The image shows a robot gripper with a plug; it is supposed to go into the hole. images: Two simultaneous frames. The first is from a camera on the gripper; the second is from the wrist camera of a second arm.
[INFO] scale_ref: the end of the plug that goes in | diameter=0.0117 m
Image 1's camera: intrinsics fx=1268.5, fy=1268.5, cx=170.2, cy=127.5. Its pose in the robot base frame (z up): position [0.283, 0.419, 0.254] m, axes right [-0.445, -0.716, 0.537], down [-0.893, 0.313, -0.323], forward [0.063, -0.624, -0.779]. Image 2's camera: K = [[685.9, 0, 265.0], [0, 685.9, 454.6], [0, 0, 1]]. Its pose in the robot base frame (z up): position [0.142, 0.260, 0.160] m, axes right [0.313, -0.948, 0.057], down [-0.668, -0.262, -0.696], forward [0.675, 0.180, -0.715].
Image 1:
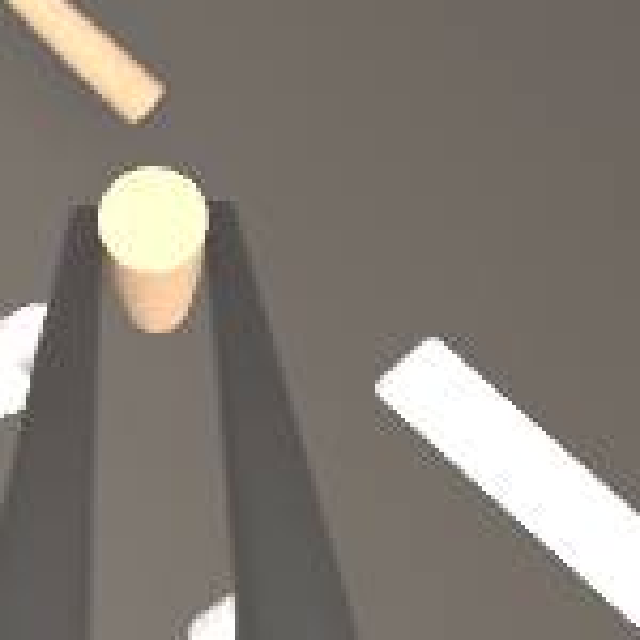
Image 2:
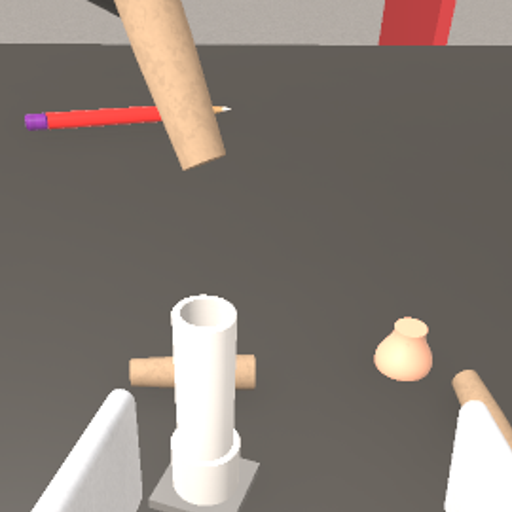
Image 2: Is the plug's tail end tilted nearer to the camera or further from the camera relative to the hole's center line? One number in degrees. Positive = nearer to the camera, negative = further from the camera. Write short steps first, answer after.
If it were straight, the plug would be seen about 67° from end-on
It's seen about 93° from end-on
Its tail end leans 93 - 67 = 26° further from the camera, so its leading end points nearer to the camera
Answer: -26

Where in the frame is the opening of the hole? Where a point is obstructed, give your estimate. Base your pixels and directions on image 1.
[45, 350]

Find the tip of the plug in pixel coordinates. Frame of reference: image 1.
[157, 300]

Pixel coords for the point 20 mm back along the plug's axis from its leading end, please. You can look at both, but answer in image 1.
[155, 267]

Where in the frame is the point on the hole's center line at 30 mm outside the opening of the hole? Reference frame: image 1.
[138, 313]

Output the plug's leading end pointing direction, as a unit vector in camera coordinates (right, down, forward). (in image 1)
[0.00, 0.34, 0.94]

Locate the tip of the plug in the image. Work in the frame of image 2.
[204, 162]

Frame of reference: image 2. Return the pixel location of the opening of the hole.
[204, 312]

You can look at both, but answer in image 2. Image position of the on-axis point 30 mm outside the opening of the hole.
[203, 192]

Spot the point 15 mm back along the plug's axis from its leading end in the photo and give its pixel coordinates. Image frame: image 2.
[177, 84]

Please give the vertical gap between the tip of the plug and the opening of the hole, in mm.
35.9

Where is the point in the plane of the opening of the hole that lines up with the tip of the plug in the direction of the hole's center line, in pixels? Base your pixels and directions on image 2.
[205, 311]

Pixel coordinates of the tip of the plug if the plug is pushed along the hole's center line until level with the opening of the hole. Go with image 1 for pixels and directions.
[43, 346]
